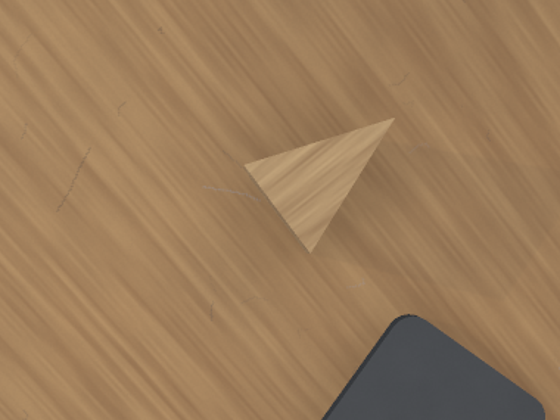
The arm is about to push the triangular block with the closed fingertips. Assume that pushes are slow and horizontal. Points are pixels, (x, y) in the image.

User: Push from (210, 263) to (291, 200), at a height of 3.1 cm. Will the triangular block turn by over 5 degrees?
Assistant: No.
